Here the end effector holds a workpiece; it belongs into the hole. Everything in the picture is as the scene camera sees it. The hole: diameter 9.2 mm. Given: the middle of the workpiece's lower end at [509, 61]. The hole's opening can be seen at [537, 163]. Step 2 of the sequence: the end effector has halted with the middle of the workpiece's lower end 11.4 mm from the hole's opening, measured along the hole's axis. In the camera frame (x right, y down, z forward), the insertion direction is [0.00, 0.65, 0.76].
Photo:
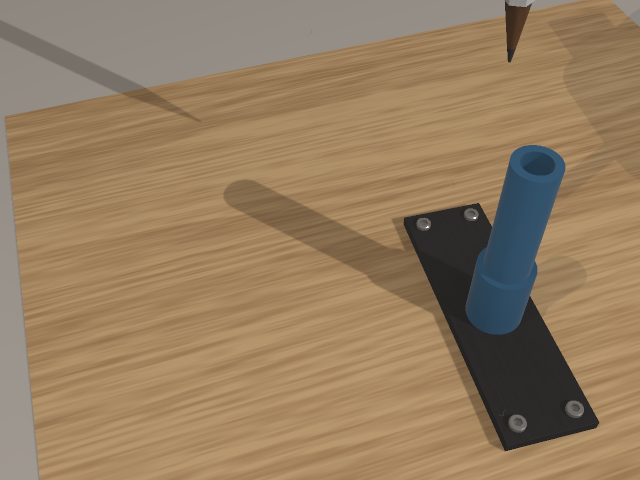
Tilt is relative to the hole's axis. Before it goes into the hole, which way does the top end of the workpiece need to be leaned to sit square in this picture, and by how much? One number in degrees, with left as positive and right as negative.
-3°
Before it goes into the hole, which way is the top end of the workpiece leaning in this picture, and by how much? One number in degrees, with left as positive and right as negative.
3°
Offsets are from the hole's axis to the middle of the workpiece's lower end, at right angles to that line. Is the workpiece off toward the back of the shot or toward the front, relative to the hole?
Toward the back
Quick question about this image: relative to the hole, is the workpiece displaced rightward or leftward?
It's displaced leftward.
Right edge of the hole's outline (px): [555, 167]
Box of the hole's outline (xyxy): [519, 151, 555, 175]
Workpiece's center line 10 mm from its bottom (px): [514, 30]
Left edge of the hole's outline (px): [520, 159]
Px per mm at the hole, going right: 3.9
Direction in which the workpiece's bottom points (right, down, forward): [0.06, 0.65, 0.76]
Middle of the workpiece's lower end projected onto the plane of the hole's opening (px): [501, 94]
